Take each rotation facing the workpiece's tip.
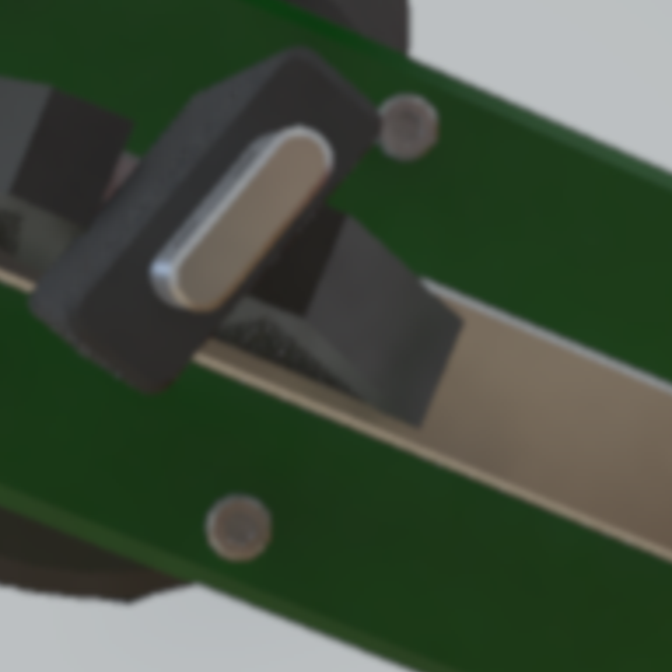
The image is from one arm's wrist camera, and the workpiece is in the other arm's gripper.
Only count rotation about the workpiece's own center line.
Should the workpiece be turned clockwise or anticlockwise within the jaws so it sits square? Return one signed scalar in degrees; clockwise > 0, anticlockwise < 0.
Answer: -17.5
